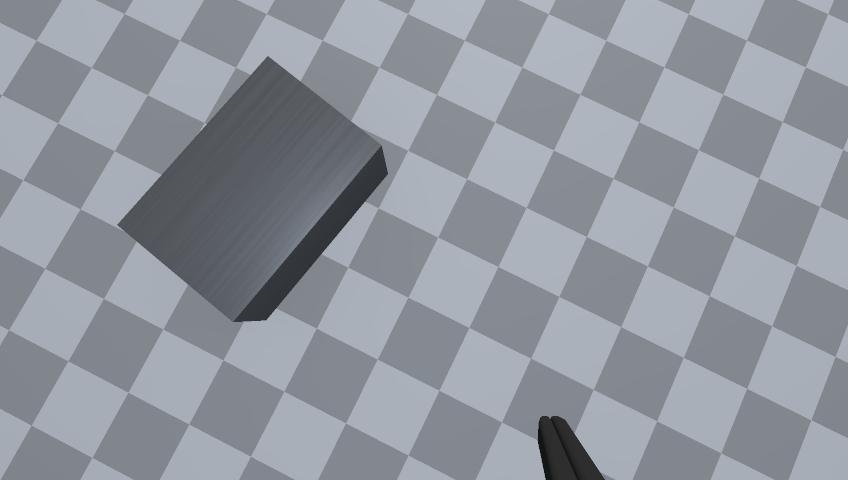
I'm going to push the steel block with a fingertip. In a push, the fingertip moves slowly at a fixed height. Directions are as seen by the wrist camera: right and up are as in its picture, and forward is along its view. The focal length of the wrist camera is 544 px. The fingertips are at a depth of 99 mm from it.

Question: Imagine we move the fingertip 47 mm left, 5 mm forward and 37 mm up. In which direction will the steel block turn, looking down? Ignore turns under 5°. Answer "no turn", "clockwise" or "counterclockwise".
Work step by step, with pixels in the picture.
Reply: The push goes from [549, 426] to [294, 221].
In the picture, it goes mostly left.
The center of mass is at [266, 196]. Projected to the push's height, it's at [261, 192].
The push's line passes through the center of mass.
Pushing left, through the center of mass, slides it with almost no turn.
Answer: no turn

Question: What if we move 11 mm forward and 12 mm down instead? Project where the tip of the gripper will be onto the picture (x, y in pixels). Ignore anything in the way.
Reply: [536, 466]
